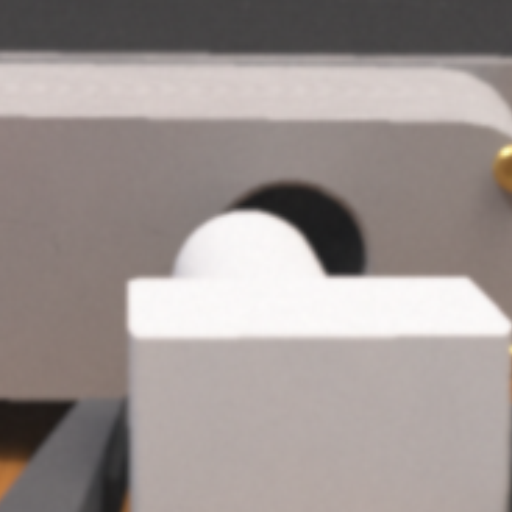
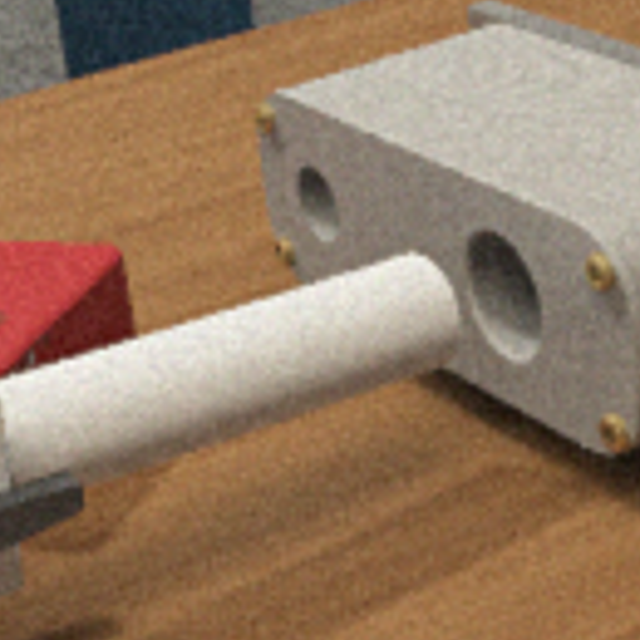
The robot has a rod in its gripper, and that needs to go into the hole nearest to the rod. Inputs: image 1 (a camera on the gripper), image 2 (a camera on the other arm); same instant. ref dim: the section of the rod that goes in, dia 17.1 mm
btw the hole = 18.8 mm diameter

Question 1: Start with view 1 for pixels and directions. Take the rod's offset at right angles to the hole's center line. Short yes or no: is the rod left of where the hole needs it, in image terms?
Yes
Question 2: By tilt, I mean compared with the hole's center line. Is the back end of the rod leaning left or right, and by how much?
Right, 4.9°
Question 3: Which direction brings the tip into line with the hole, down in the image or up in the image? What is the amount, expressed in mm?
0.5 mm up
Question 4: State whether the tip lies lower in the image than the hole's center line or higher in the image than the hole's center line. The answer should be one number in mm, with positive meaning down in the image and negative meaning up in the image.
0.5
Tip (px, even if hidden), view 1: [245, 283]
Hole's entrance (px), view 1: [289, 262]
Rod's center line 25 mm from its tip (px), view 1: [258, 323]
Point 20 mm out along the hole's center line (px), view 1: [287, 303]
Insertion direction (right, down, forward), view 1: [0.07, -0.24, 0.97]
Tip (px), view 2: [430, 308]
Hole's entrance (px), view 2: [501, 296]
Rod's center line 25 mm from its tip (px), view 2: [288, 355]
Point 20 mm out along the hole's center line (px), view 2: [385, 339]
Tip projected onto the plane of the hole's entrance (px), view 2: [482, 289]
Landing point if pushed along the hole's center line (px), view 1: [247, 265]
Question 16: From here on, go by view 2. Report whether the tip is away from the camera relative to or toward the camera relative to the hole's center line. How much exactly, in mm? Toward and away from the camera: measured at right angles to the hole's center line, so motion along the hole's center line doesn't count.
4.7 mm away
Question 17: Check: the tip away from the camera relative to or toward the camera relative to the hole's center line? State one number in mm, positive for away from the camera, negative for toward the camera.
4.7
